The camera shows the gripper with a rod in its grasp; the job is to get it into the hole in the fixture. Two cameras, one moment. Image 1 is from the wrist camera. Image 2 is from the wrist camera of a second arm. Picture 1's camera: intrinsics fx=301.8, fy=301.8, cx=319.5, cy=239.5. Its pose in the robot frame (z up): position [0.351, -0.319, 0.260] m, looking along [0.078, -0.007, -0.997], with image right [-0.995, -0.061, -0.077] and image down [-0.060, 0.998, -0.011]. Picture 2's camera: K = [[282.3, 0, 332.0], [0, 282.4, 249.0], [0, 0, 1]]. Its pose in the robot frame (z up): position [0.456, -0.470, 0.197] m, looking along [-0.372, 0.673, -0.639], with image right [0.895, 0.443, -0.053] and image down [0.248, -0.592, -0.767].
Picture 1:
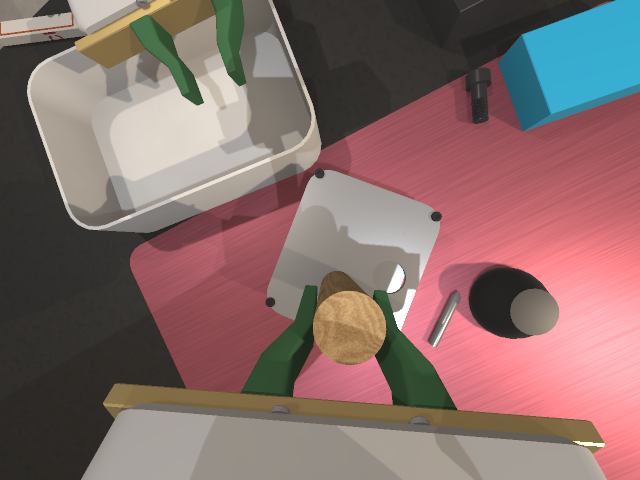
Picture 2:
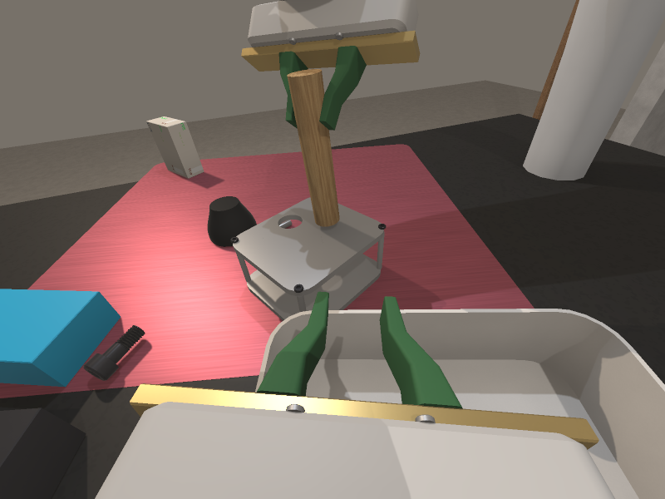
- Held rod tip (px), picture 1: (337, 287)
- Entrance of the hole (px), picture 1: (389, 277)
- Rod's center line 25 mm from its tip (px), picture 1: (338, 291)
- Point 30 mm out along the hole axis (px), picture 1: (396, 283)
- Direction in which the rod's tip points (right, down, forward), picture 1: [0.02, 0.05, 1.00]
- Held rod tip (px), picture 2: (327, 219)
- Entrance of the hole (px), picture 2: (290, 221)
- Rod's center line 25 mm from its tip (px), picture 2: (323, 194)
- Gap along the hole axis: 5.9 mm
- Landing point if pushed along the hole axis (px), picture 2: (327, 224)
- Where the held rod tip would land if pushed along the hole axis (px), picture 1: (337, 286)
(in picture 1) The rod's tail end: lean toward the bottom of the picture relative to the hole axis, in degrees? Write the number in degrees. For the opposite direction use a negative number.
-2
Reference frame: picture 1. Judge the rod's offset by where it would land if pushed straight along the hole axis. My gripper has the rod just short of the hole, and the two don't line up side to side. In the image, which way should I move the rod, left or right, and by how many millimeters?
Right, 34.9 mm
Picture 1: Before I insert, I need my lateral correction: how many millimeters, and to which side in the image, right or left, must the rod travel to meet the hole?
34.9 mm, right
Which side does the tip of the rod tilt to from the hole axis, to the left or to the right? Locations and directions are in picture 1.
Left
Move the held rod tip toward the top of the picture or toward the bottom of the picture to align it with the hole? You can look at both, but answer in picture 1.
Up
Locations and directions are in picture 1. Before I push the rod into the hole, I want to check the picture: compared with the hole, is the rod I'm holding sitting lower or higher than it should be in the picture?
lower
